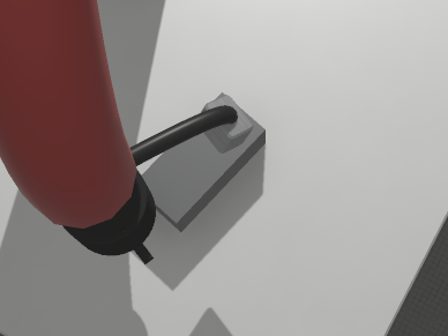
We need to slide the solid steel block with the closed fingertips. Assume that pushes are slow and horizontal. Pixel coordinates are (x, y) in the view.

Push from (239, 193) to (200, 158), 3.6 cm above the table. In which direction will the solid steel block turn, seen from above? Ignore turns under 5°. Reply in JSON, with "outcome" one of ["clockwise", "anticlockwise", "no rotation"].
{"outcome": "no rotation"}
